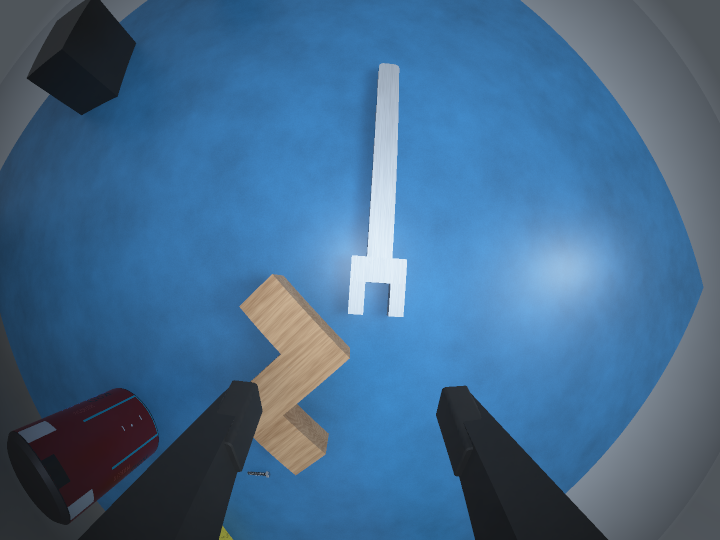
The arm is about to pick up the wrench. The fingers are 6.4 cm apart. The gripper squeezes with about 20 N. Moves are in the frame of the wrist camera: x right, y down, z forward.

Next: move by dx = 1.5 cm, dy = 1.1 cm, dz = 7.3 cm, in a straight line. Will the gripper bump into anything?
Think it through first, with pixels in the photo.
Path of the gripper's tip: (349, 403) to (379, 367)
Height above the table: 9.4 cm to 2.1 cm
After 6.7 cm, a finger hits the Z-shaped wooden part at (318, 378).
Answer: Yes
